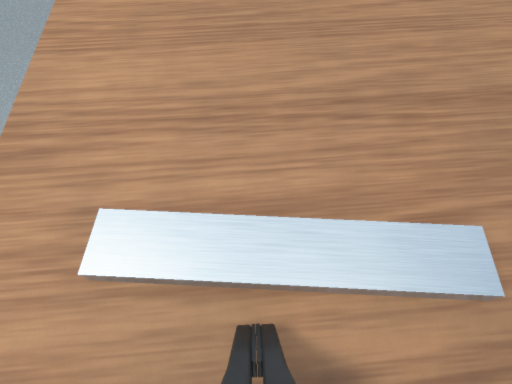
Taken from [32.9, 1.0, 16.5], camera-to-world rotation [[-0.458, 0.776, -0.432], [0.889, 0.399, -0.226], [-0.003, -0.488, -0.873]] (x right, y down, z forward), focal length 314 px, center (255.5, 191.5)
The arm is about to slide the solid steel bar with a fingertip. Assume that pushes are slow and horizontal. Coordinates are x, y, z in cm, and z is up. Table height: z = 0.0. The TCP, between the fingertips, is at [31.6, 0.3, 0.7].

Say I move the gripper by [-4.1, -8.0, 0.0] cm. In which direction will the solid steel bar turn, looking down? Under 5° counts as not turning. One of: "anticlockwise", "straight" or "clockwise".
clockwise

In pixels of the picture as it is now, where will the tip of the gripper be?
[165, 193]

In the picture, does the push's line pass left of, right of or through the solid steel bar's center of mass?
Left of it
